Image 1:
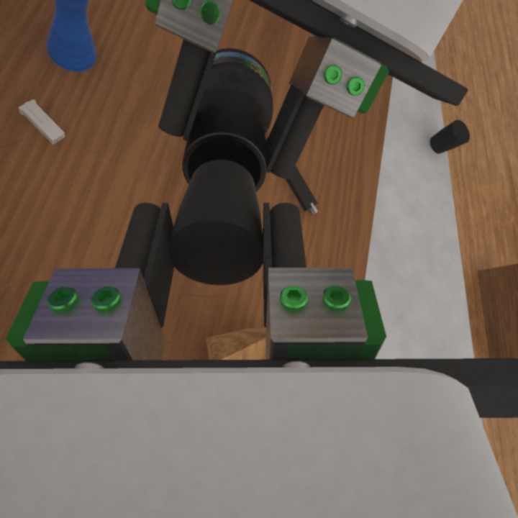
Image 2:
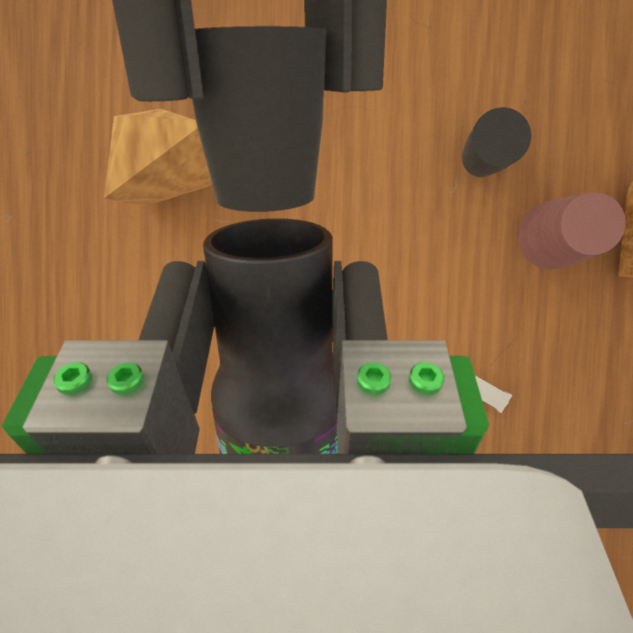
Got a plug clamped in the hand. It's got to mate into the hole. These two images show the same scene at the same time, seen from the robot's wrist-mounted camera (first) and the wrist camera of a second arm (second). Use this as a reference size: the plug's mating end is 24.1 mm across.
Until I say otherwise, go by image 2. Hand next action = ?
It's lined up and straight, so slide it straight in.
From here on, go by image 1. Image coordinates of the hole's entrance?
(224, 171)
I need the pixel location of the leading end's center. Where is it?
(222, 186)
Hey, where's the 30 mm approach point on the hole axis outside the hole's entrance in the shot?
(218, 235)
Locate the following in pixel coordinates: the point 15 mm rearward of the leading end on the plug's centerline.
(219, 218)
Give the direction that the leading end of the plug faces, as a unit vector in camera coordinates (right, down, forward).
[-0.01, -0.75, 0.66]
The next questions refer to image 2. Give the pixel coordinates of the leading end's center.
(265, 198)
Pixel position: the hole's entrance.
(268, 237)
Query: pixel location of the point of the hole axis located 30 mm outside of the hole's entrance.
(256, 82)
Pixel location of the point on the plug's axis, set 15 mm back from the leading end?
(260, 120)
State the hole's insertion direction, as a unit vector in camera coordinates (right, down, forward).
[0.02, 0.87, 0.49]
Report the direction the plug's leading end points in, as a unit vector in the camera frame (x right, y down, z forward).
[0.02, 0.87, 0.48]
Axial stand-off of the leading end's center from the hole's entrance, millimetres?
8.5 mm
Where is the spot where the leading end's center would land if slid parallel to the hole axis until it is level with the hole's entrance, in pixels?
(268, 237)
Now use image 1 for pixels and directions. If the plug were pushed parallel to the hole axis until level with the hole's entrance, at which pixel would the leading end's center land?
(224, 171)
